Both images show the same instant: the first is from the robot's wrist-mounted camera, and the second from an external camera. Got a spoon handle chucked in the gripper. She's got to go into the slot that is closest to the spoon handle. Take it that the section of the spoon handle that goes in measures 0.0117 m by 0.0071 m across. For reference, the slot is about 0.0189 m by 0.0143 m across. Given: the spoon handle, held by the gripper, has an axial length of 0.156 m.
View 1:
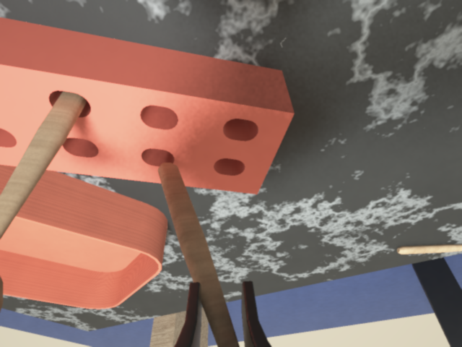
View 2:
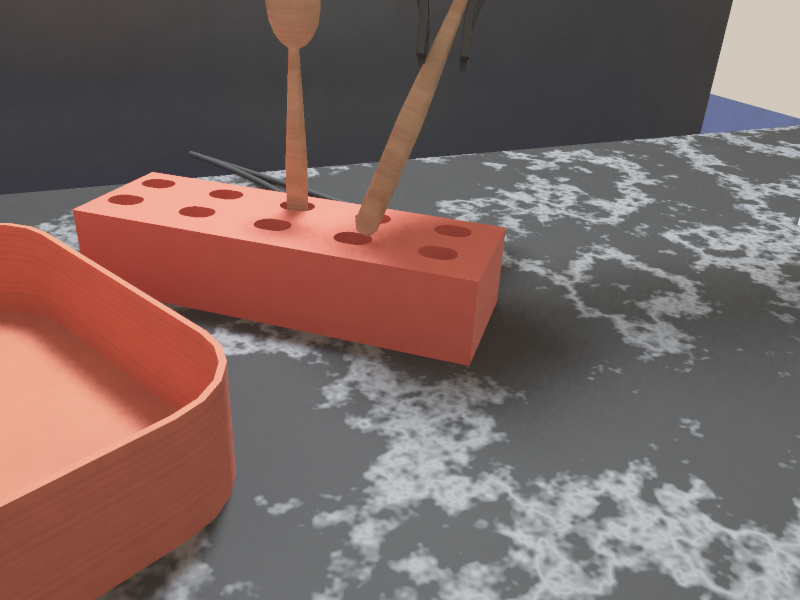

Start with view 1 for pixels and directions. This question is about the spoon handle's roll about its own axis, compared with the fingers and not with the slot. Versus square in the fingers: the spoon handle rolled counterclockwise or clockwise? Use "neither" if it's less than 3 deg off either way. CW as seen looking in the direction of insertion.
Clockwise
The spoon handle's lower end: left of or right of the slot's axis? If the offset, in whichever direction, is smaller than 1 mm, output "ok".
Right
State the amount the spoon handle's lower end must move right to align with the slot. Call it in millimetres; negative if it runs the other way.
-5.6
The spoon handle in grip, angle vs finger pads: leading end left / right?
Left
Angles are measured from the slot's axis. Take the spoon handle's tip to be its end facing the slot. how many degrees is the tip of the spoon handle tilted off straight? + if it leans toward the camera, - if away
-13°
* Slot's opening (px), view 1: [157, 158]
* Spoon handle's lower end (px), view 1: [166, 165]
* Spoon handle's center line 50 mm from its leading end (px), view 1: [189, 231]
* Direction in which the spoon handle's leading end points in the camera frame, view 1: [-0.35, -0.61, 0.71]
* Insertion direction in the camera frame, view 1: [-0.01, -0.74, 0.67]
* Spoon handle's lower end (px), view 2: [363, 232]
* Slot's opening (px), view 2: [352, 238]
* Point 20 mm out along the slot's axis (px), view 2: [353, 198]
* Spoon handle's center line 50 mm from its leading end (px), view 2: [404, 134]
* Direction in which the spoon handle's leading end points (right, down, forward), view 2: [-0.39, 0.85, 0.36]
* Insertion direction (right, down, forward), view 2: [-0.05, 0.88, 0.47]
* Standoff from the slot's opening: 4.1 mm
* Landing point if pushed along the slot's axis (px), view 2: [362, 240]
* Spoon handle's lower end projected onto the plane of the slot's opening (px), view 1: [167, 160]
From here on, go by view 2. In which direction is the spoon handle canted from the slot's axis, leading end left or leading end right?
Left
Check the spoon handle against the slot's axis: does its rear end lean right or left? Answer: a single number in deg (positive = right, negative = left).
+21
